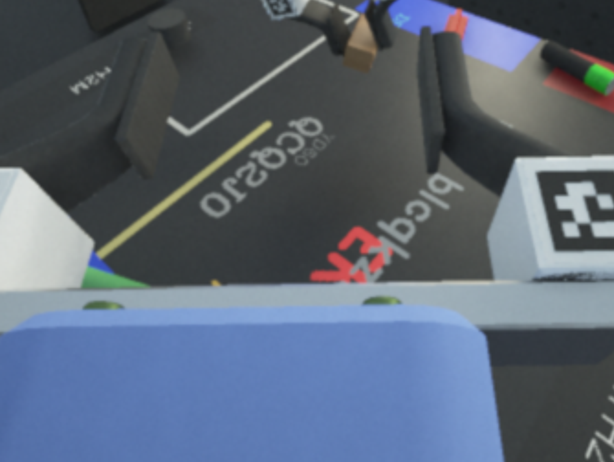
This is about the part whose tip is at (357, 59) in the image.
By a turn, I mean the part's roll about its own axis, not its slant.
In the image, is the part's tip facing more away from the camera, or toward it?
toward

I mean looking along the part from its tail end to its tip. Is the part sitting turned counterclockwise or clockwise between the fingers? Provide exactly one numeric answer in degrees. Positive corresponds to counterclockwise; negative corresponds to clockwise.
+32
